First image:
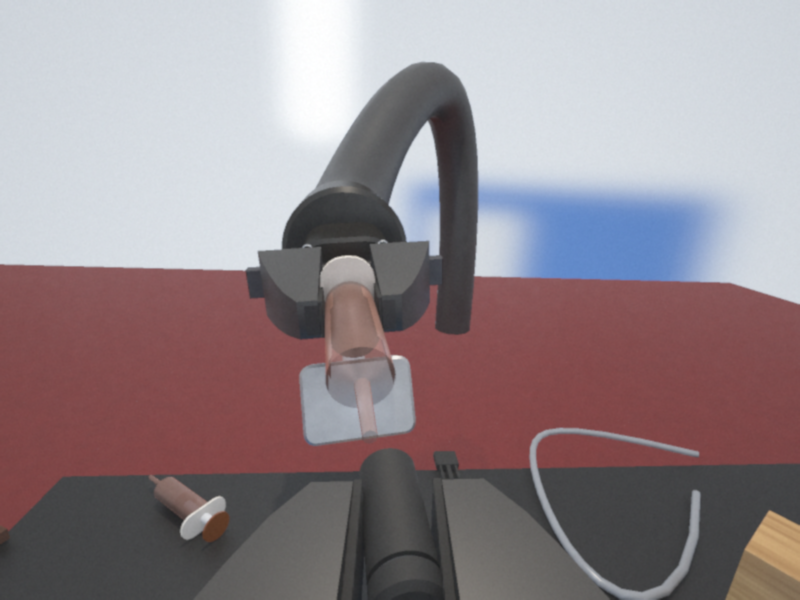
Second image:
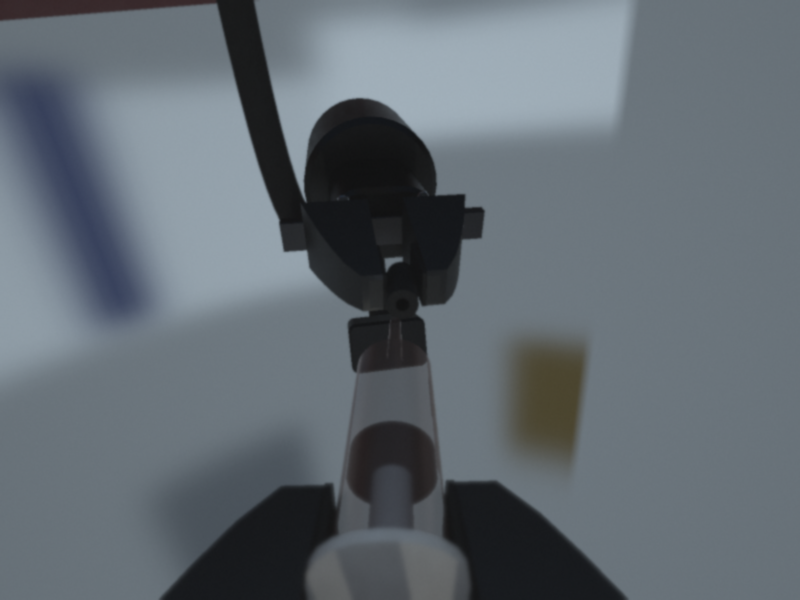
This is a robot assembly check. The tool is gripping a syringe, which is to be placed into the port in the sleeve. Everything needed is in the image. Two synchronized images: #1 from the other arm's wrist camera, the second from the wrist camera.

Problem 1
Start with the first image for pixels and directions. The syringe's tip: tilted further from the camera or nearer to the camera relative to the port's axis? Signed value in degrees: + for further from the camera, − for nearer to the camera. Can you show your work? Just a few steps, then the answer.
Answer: Tip at (370, 437)
50 mm back along its center line: (354, 333)
If it were straight, that would be at (358, 338)
The difference has a component of 5.6 px nearer to the camera
At about 2.87 px/mm, that's 5.6 / 2.87 = 2.0 mm
Its tail end leans asin(2.0 / 50) = 2° that way, so its tip points further from the camera
So: +2

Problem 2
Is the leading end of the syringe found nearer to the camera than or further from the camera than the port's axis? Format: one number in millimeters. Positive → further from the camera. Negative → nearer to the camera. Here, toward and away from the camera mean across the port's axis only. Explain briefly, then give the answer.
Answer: The first image: tip at (370, 437), port at (387, 471)
The second image: tip at (395, 321), port at (402, 304)
Let g be the gap along the axis, d the offset away from the first image's camera, and s the offset to the right in the first image
s ≈ -2.4 mm
In the first image it looks 7.1 mm out along the axis: 0.67 g - 0.74 d - 0.02 s = 7.1
In the second image it looks 4.9 mm out along the axis: 0.45 g - 0.89 d + 0.11 s = 4.9
Solving: g = 9.3 mm, d = -1.1 mm
So: -1.1

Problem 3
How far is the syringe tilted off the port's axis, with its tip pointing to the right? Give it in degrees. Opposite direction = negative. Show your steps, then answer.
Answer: Tip at (370, 437)
50 mm back along its center line: (354, 333)
If it were straight, that would be at (358, 338)
The difference has a component of 4.0 px to the left
At about 3.15 px/mm, that's 4.0 / 3.15 = 1.3 mm
Its tail end leans asin(1.3 / 50) = 1° that way, so its tip points to the right
So: +1
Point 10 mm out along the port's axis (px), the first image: (381, 437)
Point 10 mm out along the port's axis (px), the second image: (403, 319)
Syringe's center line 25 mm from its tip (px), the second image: (394, 374)
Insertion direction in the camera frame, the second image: [-0.03, -0.44, 0.90]
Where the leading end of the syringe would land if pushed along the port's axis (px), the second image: (394, 307)
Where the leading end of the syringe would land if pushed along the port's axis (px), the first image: (373, 469)

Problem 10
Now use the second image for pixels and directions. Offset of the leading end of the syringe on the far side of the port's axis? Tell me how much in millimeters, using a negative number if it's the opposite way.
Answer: +0.7

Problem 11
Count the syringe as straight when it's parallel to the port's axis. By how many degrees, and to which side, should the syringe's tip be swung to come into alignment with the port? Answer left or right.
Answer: 2 degrees, left

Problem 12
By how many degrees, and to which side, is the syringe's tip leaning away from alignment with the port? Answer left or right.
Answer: 2 degrees, right
